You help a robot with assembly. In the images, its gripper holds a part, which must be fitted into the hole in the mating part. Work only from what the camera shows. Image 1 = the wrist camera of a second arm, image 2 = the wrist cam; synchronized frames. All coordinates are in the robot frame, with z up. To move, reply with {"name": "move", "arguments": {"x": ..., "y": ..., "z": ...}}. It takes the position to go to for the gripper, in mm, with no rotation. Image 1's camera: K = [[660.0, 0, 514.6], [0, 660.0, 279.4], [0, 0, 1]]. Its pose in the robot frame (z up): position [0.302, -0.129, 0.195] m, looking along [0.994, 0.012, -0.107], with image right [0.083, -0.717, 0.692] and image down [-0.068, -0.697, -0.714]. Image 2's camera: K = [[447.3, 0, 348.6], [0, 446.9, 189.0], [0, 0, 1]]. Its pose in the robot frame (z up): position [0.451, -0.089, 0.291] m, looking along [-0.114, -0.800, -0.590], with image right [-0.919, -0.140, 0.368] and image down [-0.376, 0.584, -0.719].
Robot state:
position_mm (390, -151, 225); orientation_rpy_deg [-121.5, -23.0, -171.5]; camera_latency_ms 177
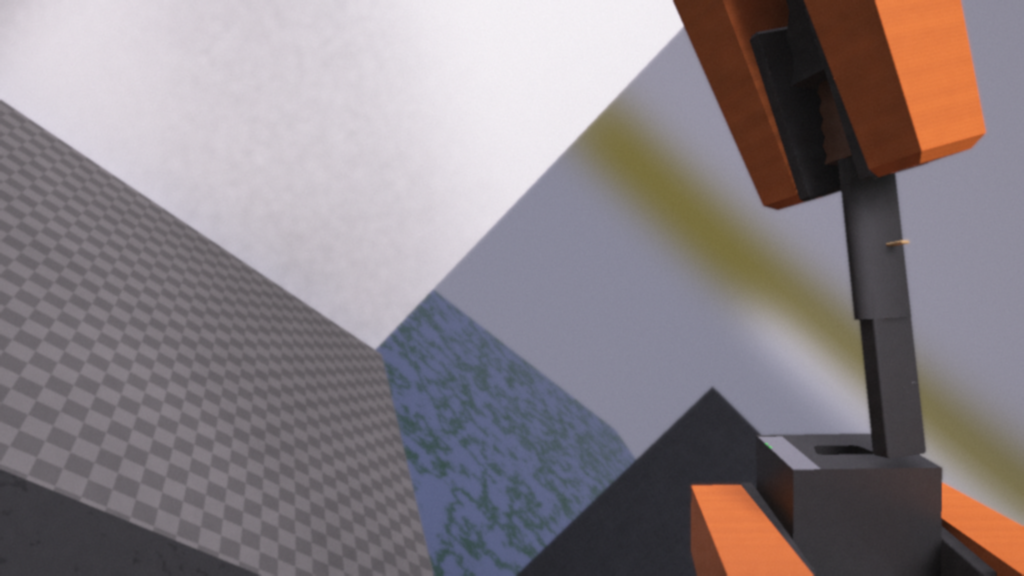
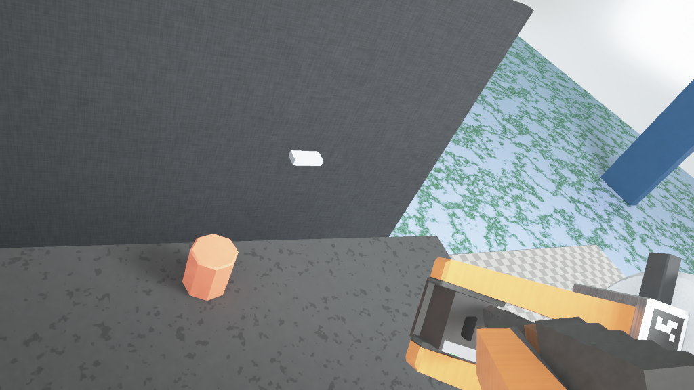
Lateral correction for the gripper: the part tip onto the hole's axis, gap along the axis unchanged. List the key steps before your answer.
Now at (390, -151, 225)
Move by (4, 3, -4)
x: 390 + 4 = 394
y: -151 + 3 = -148
z: 225 - 4 = 221
So: {"name": "move", "arguments": {"x": 394, "y": -148, "z": 221}}

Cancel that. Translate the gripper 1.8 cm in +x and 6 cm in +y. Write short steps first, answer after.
Now at (390, -151, 225)
Move by (18, 60, 0)
x: 390 + 18 = 408
y: -151 + 60 = -91
z: 225 + 0 = 225
So: {"name": "move", "arguments": {"x": 408, "y": -91, "z": 225}}
